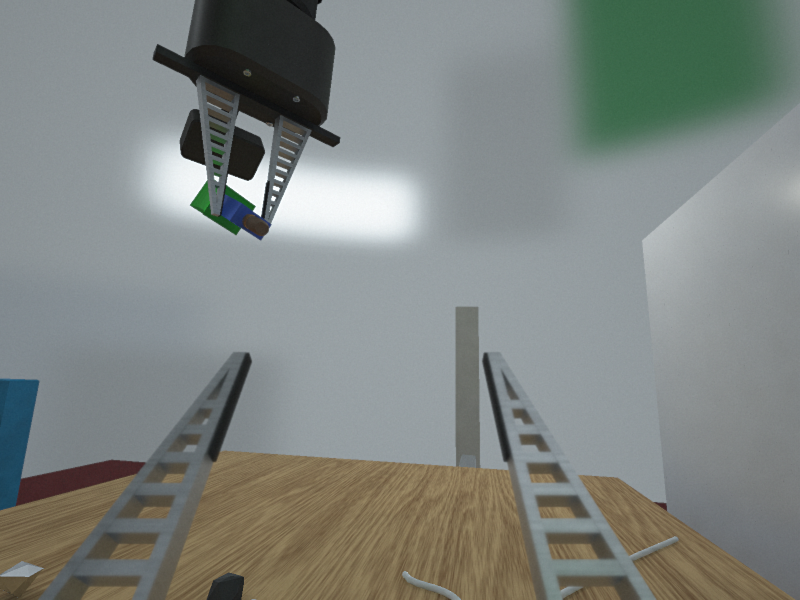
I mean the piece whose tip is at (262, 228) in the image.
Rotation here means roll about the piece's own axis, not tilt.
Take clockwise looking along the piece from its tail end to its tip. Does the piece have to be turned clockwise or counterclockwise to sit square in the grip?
Clockwise
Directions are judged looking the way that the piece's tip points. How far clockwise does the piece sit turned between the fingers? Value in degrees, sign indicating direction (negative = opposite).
-18
